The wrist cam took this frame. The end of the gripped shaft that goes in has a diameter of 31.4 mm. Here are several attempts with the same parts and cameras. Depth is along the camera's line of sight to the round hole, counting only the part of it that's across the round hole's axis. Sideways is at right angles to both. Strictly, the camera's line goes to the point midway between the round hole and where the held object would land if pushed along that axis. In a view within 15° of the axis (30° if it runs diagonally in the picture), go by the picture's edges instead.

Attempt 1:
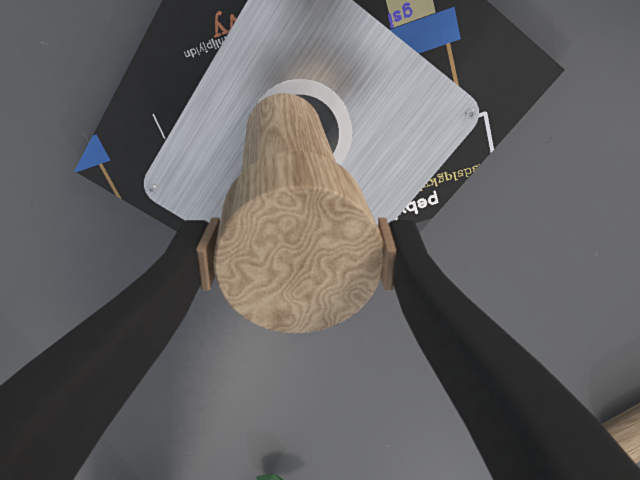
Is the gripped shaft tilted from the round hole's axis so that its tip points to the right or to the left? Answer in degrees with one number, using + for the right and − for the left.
-5.6
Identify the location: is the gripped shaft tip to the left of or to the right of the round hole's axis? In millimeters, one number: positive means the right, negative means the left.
-6.8
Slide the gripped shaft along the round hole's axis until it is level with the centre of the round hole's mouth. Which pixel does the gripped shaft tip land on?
(284, 129)
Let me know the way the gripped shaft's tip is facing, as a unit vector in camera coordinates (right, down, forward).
[-0.10, -0.47, 0.88]
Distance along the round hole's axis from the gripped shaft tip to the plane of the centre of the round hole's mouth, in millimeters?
Unclear from nearly end-on: roughly 0 to 9 mm. A side view would settle it.

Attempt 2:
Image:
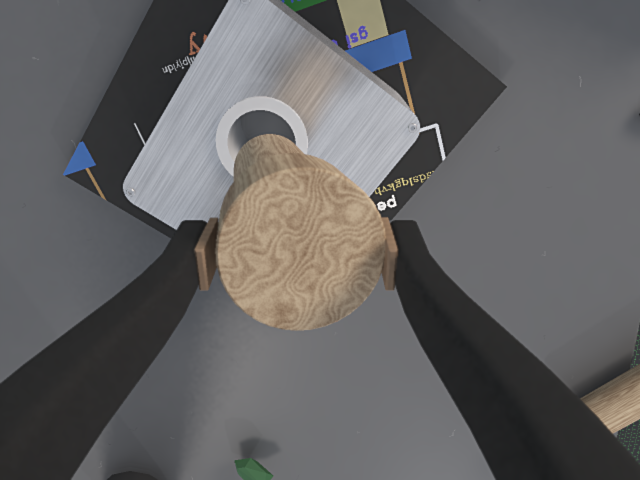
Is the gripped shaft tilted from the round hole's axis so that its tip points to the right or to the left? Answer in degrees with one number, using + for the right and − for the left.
-5.7
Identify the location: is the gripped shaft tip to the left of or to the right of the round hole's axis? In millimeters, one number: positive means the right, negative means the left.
7.3
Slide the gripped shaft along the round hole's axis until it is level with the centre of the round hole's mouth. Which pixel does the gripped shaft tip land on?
(275, 152)
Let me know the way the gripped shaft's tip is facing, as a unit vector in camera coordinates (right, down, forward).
[-0.16, -0.30, 0.94]
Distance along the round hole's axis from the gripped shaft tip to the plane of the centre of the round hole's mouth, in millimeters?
28.1 mm

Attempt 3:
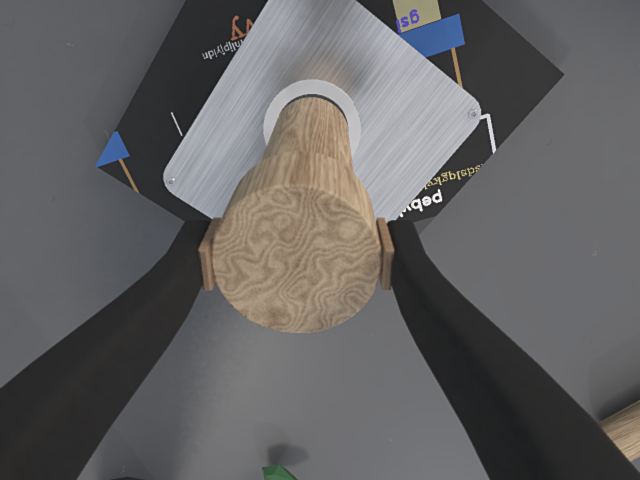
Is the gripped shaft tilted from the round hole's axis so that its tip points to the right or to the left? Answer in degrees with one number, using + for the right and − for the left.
0.0
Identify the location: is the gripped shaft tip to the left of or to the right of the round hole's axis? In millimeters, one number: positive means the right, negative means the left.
0.2
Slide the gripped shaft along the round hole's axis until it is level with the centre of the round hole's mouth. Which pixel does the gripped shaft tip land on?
(312, 126)
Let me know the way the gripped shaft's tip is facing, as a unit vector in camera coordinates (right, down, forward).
[0.02, -0.45, 0.89]
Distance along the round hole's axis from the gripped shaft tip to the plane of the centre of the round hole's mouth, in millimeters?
Unclear from nearly end-on: roughly 0 to 22 mm. A side view would settle it.

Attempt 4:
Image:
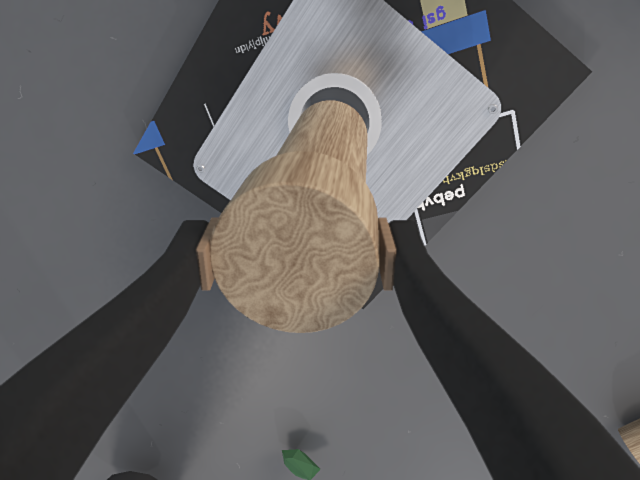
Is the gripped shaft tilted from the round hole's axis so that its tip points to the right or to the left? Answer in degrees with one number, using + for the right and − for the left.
0.0
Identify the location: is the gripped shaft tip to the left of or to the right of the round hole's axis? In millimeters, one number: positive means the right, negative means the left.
0.1
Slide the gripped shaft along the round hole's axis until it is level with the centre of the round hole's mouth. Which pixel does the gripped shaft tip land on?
(334, 123)
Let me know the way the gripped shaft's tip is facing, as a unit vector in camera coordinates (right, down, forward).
[0.10, -0.44, 0.89]
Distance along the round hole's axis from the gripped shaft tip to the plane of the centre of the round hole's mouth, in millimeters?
Unclear from nearly end-on: roughly 8 to 33 mm. A side view would settle it.

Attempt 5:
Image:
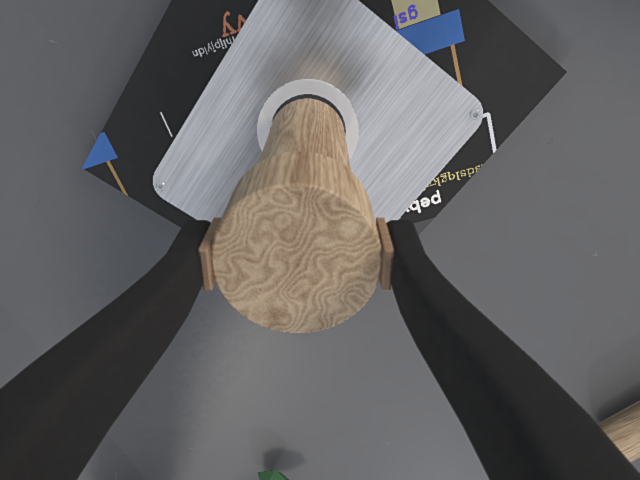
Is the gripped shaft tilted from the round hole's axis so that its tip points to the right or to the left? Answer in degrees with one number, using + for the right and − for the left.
0.0
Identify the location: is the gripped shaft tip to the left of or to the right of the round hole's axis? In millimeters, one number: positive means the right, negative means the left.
0.0
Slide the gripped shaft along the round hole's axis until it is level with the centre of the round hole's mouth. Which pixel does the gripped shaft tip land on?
(307, 132)
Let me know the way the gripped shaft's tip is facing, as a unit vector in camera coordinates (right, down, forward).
[0.00, -0.45, 0.89]
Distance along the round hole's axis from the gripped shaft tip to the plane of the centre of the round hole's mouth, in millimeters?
Unclear from nearly end-on: roughly 0 to 12 mm. A side view would settle it.

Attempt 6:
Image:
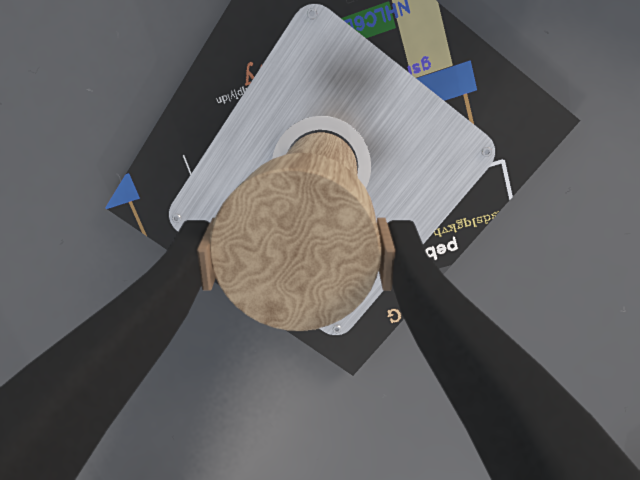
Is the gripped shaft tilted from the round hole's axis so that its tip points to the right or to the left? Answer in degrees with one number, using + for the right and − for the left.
0.0
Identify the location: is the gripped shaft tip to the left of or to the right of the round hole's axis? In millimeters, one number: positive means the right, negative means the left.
0.1
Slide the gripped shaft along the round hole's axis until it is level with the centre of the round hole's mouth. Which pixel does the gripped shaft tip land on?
(321, 167)
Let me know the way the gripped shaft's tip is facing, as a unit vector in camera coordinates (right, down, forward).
[0.06, -0.31, 0.95]
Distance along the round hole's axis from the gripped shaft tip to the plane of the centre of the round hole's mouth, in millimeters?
Unclear from nearly end-on: roughly 0 to 11 mm. A side view would settle it.

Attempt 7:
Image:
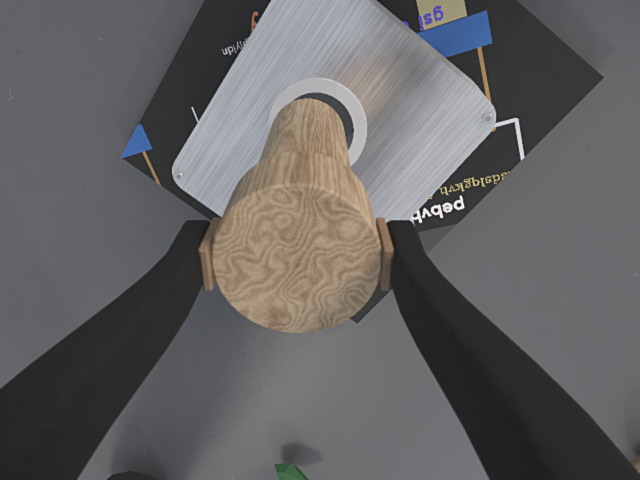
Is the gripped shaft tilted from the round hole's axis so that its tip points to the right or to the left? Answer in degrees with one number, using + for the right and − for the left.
-8.6
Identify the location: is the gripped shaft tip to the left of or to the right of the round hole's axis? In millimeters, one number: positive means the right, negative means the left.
-2.3
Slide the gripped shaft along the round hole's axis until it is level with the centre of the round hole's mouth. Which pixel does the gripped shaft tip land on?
(311, 130)
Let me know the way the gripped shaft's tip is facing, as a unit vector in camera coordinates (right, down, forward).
[0.00, -0.45, 0.89]
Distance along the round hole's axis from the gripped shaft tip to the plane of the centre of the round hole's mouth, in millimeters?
10.1 mm

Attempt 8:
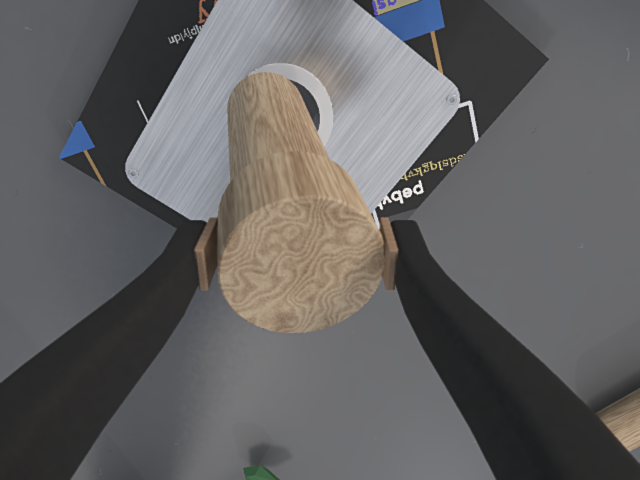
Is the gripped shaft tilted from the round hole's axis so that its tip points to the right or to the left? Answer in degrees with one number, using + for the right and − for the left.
-9.7
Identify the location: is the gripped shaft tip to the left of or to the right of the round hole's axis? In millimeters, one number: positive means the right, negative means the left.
-5.8
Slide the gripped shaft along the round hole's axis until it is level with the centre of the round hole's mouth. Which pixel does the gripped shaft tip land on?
(267, 107)
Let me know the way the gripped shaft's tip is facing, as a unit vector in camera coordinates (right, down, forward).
[-0.17, -0.54, 0.82]
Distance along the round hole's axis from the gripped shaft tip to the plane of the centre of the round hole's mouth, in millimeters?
Unclear from nearly end-on: roughly 0 to 13 mm. A side view would settle it.
